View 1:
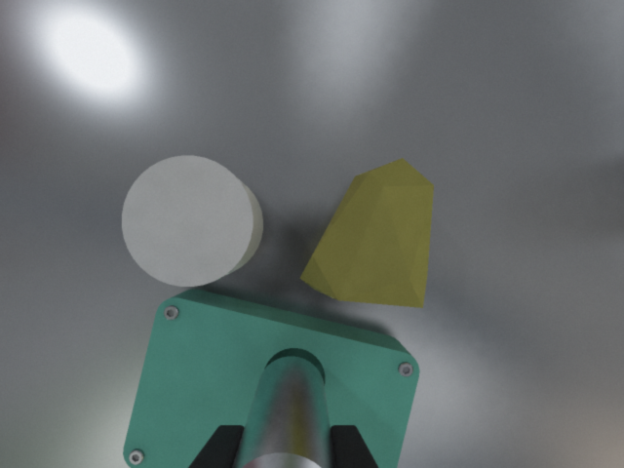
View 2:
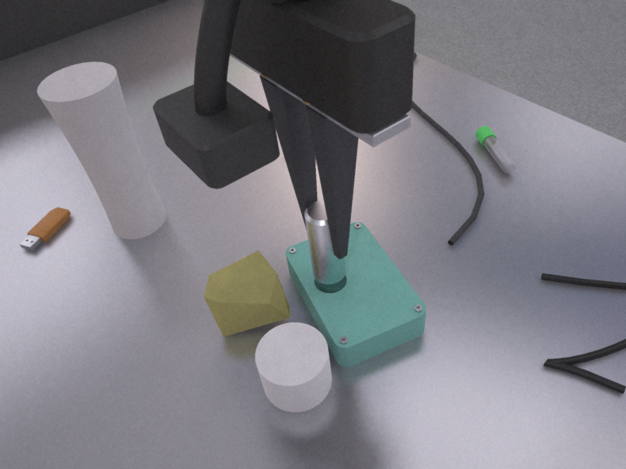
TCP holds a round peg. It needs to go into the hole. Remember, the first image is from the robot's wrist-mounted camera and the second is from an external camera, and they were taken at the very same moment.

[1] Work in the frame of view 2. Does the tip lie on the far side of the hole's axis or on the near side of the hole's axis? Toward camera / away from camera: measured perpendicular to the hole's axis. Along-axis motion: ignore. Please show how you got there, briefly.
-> View 2: tip at (329, 273), hole at (330, 280)
View 1: tip at (291, 387), hole at (294, 379)
Let g be the gap along the axis, d the offset away from view 2's camera, and s the offset to the right in view 2
s ≈ 0.0 mm
In view 2 it looks 4.5 mm out along the axis: 0.65 g + 0.76 d = 4.5
In view 1 it looks -0.7 mm across the axis (right is positive): 0.87 d - 0.49 s = -0.7
Solving: g = 7.9 mm, d = -0.8 mm
So: near side
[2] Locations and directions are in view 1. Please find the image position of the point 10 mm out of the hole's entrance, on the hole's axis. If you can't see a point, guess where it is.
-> (293, 391)
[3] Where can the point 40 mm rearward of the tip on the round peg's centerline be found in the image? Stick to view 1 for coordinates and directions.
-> (285, 461)
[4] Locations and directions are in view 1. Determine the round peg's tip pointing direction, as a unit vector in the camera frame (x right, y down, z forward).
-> [0.00, 0.00, 1.00]
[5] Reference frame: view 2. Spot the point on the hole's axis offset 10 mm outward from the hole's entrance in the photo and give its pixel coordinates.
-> (329, 270)
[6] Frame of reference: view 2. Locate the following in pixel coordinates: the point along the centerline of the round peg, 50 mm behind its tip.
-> (323, 219)
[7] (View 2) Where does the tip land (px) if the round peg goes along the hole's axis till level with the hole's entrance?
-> (330, 281)
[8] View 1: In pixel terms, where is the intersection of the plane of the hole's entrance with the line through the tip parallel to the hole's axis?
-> (292, 377)
